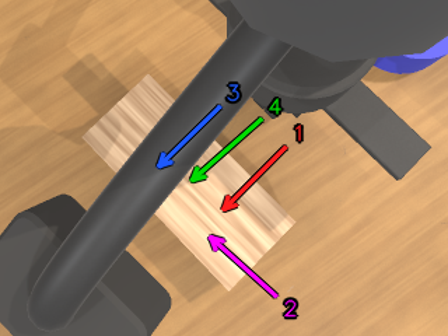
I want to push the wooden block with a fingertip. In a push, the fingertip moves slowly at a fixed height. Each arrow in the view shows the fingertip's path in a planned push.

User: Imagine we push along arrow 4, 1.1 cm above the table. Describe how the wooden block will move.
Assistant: It slides along with almost no turn.
